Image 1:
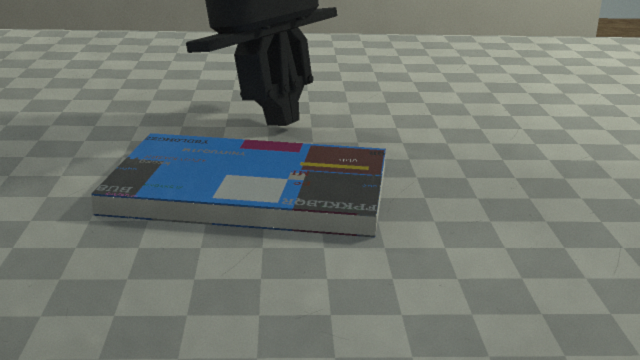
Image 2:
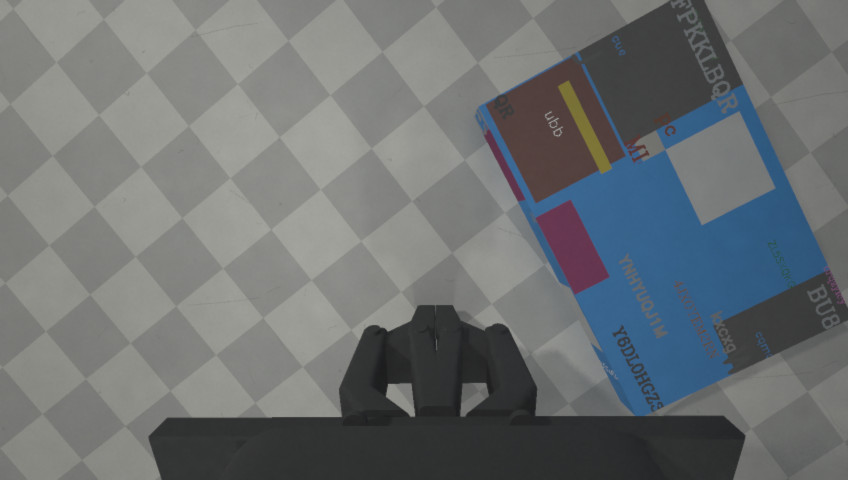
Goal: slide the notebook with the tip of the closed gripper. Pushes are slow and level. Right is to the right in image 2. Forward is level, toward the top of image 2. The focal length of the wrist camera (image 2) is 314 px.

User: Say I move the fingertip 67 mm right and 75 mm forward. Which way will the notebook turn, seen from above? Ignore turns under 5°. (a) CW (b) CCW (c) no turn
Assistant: a

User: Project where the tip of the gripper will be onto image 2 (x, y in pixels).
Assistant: [615, 127]
